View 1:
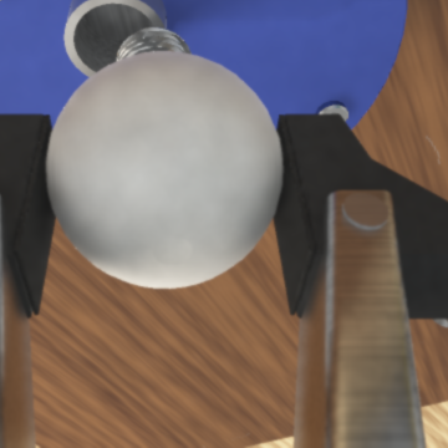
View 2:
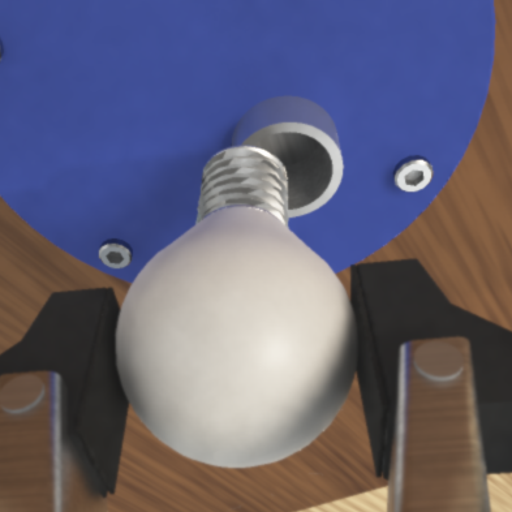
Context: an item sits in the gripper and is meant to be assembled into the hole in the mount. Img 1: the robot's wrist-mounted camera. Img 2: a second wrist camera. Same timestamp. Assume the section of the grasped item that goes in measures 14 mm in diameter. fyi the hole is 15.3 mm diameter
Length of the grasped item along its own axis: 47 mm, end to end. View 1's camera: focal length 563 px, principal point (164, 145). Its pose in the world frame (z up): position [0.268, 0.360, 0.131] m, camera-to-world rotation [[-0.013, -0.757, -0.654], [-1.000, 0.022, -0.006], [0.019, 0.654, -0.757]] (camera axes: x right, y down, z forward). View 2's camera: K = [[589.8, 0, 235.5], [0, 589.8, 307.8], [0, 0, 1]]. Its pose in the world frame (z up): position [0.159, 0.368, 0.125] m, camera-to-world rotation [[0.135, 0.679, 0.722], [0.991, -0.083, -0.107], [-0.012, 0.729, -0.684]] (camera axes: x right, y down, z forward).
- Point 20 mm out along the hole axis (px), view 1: (109, 109)
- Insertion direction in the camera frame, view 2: [0.01, -0.73, 0.68]
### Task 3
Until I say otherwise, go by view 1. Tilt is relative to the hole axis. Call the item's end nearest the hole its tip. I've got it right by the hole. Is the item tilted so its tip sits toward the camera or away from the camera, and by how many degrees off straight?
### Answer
Tip away from the camera, 7°
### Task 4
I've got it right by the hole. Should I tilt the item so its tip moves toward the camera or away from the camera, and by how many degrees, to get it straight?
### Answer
Tip toward the camera, 7°
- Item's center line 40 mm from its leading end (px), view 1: (168, 208)
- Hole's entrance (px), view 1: (115, 42)
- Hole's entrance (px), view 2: (286, 173)
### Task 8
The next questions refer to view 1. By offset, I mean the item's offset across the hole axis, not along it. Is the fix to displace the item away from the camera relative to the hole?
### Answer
No
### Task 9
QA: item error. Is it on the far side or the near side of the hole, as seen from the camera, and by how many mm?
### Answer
Far side, 1.7 mm
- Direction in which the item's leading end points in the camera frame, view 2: [0.04, -0.80, 0.59]
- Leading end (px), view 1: (153, 61)
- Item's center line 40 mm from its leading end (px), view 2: (234, 400)
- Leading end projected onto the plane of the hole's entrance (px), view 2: (244, 166)
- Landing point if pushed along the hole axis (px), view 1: (153, 52)
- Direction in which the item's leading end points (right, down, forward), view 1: [-0.06, -0.56, 0.82]
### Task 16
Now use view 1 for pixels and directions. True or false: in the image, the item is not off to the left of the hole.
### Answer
True
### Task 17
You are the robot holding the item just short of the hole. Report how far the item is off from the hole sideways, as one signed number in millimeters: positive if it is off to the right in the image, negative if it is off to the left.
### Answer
+6.9 mm
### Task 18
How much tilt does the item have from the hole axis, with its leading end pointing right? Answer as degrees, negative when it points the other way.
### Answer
-2
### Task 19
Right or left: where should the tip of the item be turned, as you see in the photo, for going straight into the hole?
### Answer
right
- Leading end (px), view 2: (244, 177)
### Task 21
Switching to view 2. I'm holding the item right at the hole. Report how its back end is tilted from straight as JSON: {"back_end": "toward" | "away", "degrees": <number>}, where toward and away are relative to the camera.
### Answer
{"back_end": "away", "degrees": 7}
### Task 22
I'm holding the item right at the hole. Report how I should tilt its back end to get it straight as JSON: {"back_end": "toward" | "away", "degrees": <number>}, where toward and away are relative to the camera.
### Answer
{"back_end": "toward", "degrees": 7}
